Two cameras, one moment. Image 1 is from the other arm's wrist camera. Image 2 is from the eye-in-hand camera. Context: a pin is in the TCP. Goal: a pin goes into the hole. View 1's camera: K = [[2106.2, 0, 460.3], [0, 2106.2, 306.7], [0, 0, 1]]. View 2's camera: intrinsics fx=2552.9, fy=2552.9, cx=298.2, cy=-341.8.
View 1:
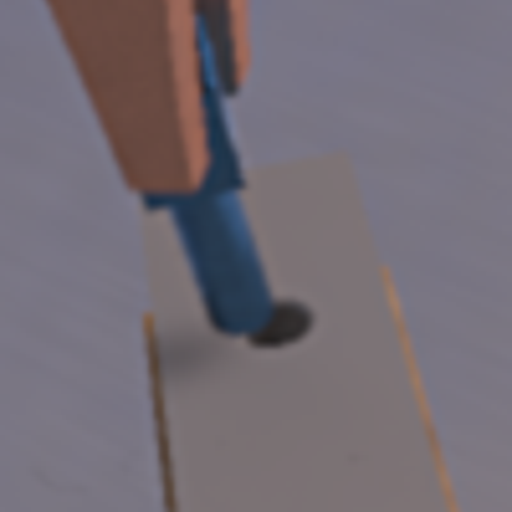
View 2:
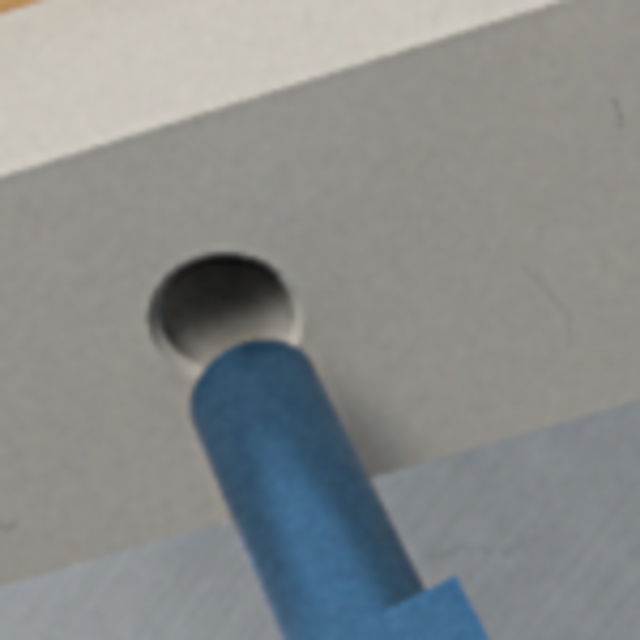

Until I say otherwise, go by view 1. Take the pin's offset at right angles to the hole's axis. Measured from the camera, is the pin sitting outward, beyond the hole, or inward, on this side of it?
Inward
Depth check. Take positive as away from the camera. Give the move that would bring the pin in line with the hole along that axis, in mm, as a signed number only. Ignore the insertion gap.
+0.6
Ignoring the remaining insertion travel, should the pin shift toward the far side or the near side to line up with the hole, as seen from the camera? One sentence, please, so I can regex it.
It should shift toward the far side.
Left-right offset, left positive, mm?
3.5 mm
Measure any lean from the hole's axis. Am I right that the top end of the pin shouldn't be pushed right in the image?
No
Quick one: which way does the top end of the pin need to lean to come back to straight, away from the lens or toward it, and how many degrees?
Away from the lens, 16°
